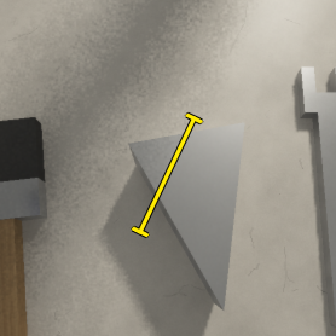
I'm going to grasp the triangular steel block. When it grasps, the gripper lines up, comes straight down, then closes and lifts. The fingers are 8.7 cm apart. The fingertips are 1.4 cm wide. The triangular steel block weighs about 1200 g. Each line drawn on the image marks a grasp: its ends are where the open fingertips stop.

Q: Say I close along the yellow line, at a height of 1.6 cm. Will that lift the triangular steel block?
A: No.
